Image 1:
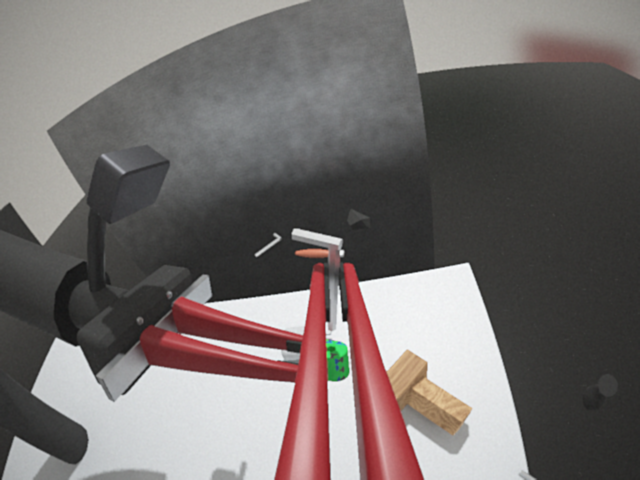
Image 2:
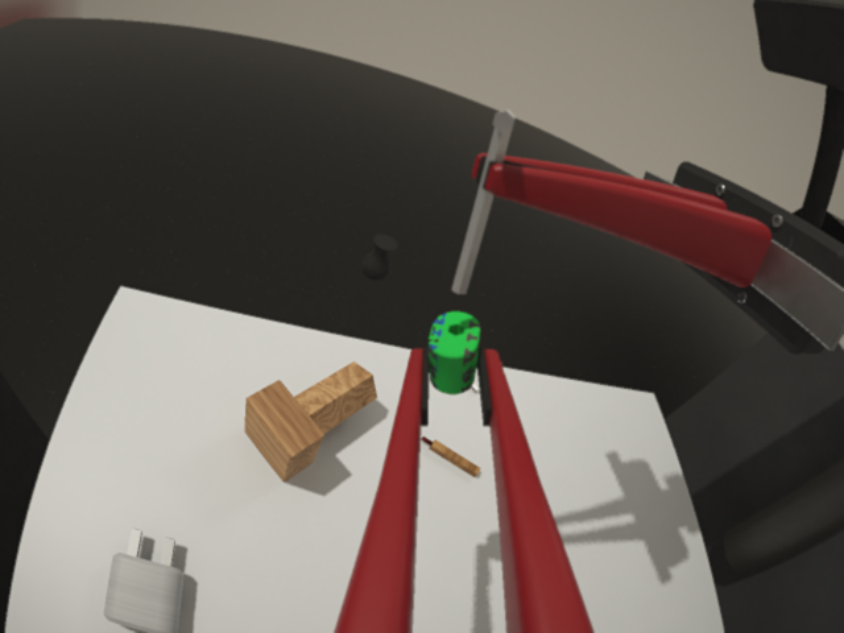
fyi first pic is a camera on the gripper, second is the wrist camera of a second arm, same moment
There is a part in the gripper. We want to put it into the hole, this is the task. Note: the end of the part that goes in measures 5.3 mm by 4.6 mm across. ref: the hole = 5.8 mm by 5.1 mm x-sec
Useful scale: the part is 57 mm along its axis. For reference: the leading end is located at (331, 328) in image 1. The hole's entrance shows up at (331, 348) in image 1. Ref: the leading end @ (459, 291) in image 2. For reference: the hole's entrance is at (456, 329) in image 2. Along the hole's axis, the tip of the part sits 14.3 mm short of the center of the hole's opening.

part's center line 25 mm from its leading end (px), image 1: (332, 294)
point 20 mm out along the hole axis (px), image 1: (327, 318)
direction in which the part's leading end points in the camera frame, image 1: [0.00, 0.83, 0.55]
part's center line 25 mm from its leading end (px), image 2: (479, 216)
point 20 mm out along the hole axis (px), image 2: (458, 279)
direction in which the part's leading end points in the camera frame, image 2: [-0.20, 0.83, 0.51]
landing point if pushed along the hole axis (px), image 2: (457, 325)
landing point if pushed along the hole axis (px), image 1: (334, 349)
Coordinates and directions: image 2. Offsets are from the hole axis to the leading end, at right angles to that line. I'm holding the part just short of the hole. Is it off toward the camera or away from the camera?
It's off away from the camera.
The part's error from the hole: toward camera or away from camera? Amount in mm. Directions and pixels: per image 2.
Away from camera, 1.9 mm.
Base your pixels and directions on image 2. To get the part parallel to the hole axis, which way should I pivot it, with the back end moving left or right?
left
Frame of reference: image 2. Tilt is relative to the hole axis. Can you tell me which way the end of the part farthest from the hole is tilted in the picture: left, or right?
Right
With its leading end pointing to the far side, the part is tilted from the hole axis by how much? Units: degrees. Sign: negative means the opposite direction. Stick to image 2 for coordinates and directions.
-10
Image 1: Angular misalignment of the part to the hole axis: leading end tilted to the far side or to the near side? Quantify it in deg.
far side, 15°
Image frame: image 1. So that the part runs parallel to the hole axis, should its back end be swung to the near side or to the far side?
far side
